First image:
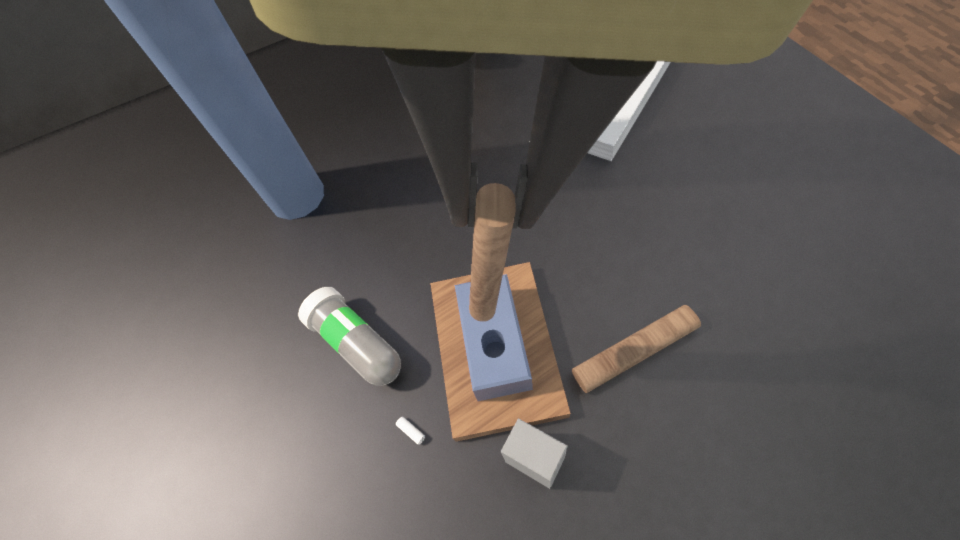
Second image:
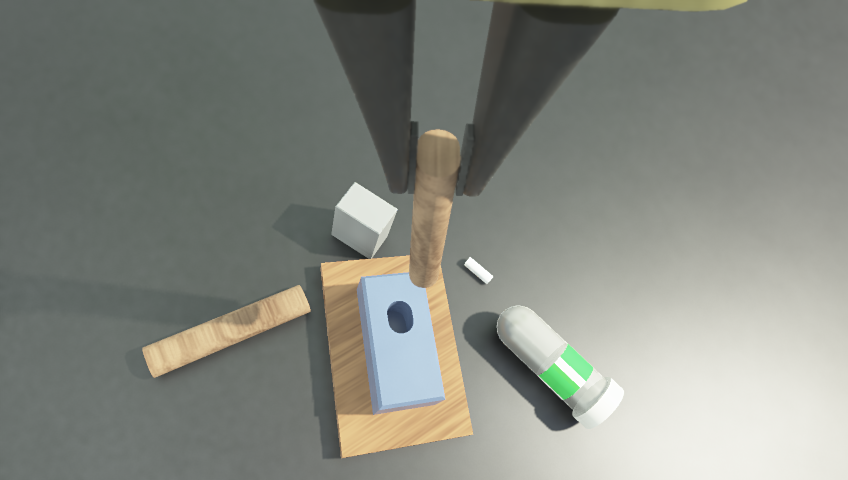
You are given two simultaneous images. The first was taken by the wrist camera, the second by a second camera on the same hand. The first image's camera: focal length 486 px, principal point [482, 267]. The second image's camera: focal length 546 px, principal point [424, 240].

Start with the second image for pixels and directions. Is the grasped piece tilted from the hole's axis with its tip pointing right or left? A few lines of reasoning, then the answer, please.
Tip at [423, 269]
50 mm back along its center line: [430, 214]
If it were straight, that would be at [452, 222]
The difference has a component of 21.7 px left
At about 2.7 px/mm, that's 21.7 / 2.7 = 8.0 mm
Its top leans asin(8.0 / 50) = 9° that way, so its tip points right
Answer: Right

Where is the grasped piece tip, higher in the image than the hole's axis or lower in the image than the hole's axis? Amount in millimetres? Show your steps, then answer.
Tip at [423, 269], hole at [400, 316]
Gap along the axis ≈ 64.1 mm
Pushed straight in, it lands at [399, 309]
Its miss has a component of 7.3 px toward the top of the picture
Scale that way ≈ 1.77 px/mm
Offset = 7.3 / 1.77 = 4.1 mm
Answer: 4.1 mm higher

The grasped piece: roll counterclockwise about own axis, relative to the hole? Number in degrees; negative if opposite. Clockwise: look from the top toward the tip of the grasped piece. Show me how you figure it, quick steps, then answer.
Across its tip, its midline runs from [409, 269] to [438, 270]
Matched to the hole, that would run from [409, 271] to [438, 267]
So it's rolled about 11° clockwise
Answer: -11

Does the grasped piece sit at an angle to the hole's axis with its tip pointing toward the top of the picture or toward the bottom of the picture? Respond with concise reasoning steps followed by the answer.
Tip at [423, 269]
50 mm back along its center line: [430, 214]
If it were straight, that would be at [452, 222]
The difference has a component of 6.8 px toward the top of the picture
At about 2.5 px/mm, that's 6.8 / 2.5 = 2.7 mm
Its top leans asin(2.7 / 50) = 3° that way, so its tip points toward the bottom of the picture
Answer: Down
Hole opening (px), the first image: [493, 343]
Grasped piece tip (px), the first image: [482, 305]
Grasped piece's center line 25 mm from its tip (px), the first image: [485, 283]
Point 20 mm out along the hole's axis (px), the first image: [489, 331]
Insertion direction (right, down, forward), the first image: [0.11, 0.49, 0.86]
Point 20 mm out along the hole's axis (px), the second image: [407, 306]
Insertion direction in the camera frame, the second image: [-0.21, 0.39, 0.90]
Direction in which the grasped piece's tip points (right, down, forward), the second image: [-0.05, 0.45, 0.89]
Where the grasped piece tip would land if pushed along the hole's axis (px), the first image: [494, 349]
